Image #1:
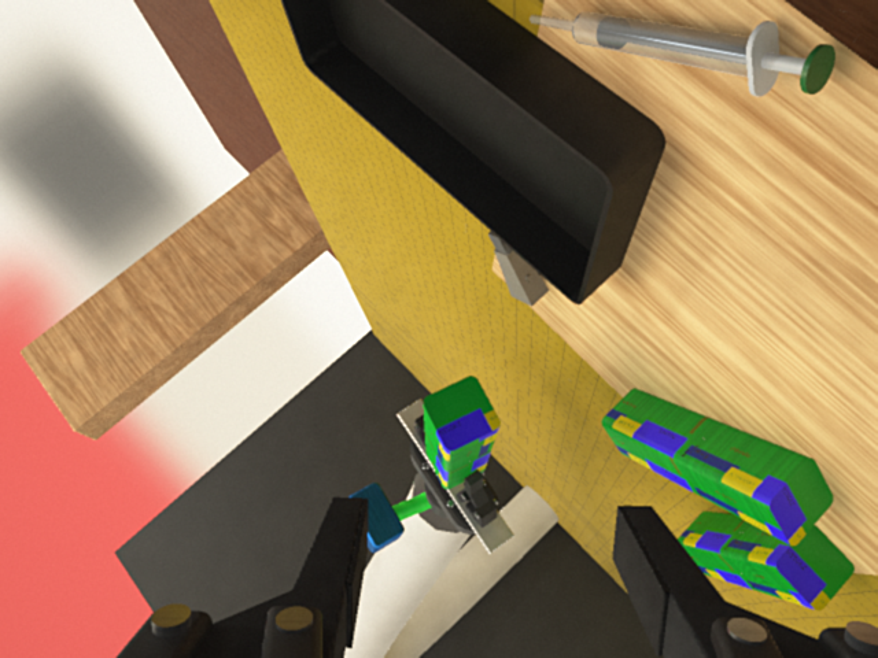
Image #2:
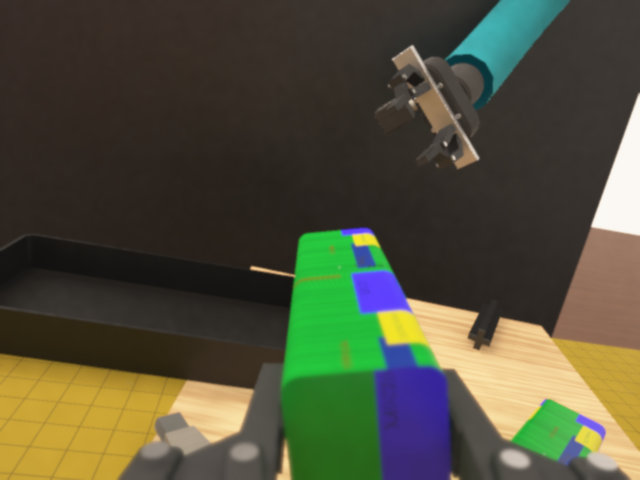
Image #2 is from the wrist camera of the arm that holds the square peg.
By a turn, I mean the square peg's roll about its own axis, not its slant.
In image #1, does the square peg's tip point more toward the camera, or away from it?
toward

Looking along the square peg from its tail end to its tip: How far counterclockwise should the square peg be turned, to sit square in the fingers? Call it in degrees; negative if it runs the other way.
-7
